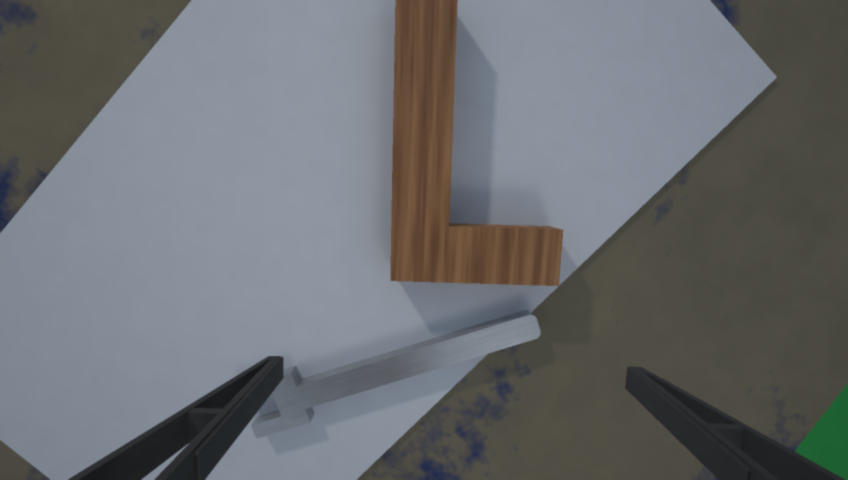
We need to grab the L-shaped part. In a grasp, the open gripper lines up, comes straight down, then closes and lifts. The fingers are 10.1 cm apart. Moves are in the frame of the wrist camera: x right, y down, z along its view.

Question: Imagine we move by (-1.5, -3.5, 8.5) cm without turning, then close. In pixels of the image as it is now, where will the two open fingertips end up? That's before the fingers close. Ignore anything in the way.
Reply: (316, 243) and (507, 249)

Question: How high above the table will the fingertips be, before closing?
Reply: 1.2 cm

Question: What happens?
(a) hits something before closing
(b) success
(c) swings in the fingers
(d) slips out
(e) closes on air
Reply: a

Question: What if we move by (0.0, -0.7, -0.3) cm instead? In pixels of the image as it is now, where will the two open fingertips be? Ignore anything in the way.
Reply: (279, 346) and (631, 357)

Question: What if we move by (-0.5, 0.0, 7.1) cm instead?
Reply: (328, 316) and (534, 322)

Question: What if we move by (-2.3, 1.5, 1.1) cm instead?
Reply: (226, 400) and (535, 409)

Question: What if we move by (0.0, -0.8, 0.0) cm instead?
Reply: (283, 341) and (625, 351)

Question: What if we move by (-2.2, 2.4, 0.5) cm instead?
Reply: (219, 438) and (547, 448)

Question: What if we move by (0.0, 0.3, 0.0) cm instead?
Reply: (283, 376) and (625, 386)

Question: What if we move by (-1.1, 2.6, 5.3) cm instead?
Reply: (304, 383) and (533, 390)
